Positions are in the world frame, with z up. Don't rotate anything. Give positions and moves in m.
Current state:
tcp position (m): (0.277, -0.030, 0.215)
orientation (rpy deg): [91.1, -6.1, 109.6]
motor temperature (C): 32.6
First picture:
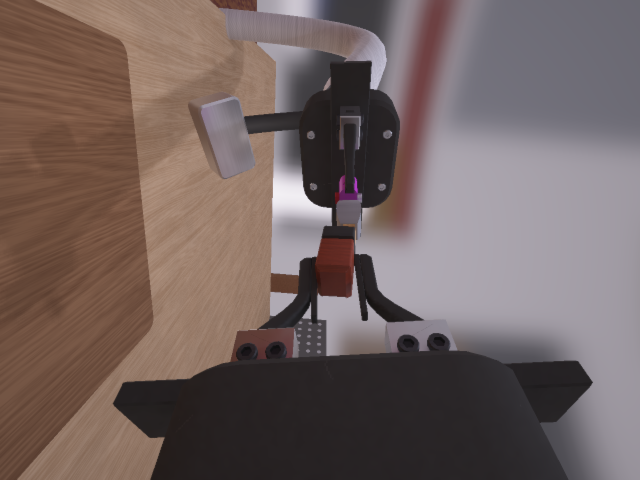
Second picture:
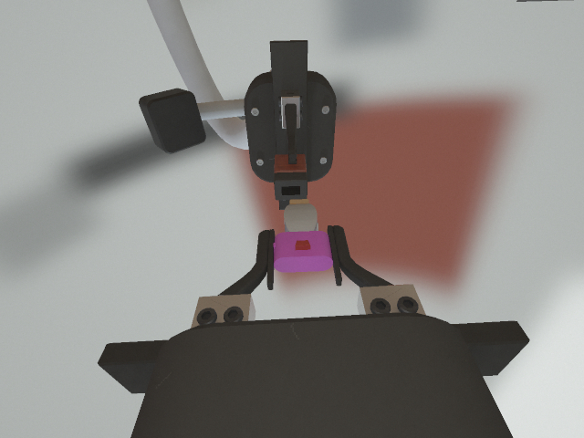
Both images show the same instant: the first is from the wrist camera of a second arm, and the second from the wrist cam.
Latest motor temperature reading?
32.6 C

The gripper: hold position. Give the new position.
(0.277, -0.030, 0.215)
